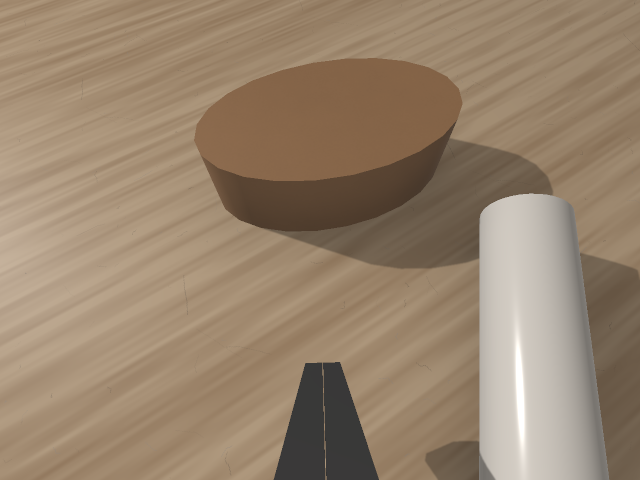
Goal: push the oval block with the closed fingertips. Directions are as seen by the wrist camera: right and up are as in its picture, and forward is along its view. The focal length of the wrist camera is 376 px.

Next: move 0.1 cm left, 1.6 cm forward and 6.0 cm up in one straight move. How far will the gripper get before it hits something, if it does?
All the way
